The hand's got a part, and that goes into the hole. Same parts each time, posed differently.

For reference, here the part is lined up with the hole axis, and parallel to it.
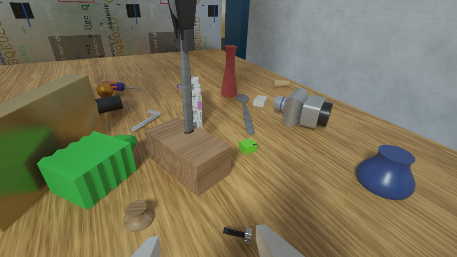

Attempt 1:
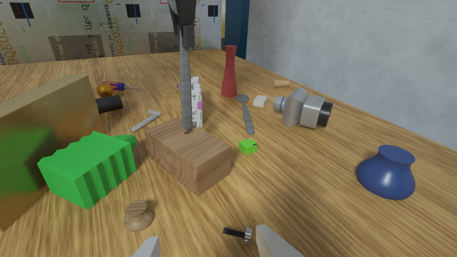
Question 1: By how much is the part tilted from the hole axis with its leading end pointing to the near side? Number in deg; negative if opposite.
-2
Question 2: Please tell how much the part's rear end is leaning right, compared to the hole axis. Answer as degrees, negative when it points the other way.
1
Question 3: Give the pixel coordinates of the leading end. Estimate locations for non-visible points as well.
(187, 128)

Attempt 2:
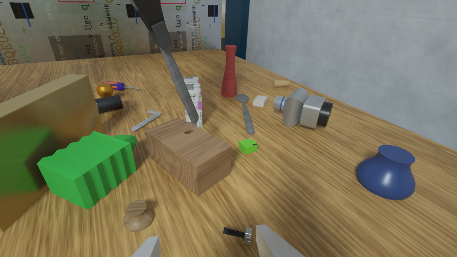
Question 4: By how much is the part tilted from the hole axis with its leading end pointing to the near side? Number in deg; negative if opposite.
-12
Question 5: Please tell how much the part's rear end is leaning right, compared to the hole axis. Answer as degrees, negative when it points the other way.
-16
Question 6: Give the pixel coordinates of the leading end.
(196, 121)

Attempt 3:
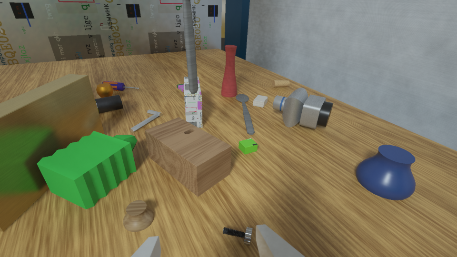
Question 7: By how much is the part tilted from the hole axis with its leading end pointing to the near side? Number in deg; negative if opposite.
1
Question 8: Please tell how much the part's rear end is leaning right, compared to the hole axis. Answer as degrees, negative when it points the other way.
-2
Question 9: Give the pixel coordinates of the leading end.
(194, 93)

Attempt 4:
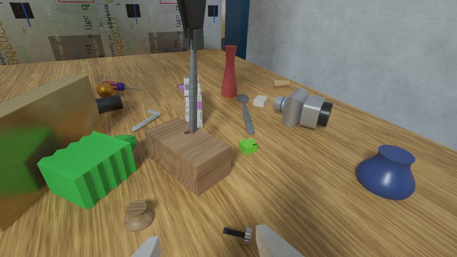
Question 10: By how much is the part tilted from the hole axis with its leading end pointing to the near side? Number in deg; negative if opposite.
3
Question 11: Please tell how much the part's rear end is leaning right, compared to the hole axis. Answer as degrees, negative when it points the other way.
3
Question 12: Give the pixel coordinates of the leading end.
(193, 131)

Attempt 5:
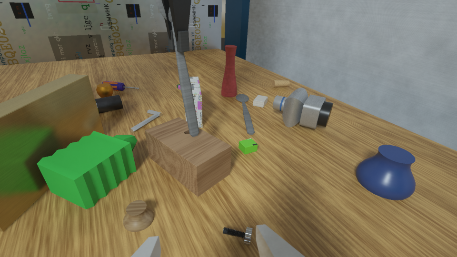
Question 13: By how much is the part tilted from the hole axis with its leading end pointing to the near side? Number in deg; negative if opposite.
8
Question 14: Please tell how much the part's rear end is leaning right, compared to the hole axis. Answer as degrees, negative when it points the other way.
-7
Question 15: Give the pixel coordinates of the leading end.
(195, 135)

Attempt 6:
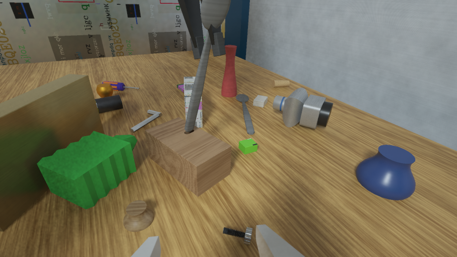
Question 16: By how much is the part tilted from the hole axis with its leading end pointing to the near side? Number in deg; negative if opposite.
-14
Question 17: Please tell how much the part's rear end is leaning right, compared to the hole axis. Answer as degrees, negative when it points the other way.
11
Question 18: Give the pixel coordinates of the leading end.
(188, 130)

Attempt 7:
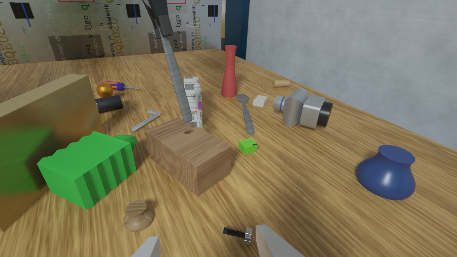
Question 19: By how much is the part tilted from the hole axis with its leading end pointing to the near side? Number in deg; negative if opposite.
15
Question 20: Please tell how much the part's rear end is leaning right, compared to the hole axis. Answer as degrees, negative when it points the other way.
-12
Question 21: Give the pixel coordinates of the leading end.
(189, 121)
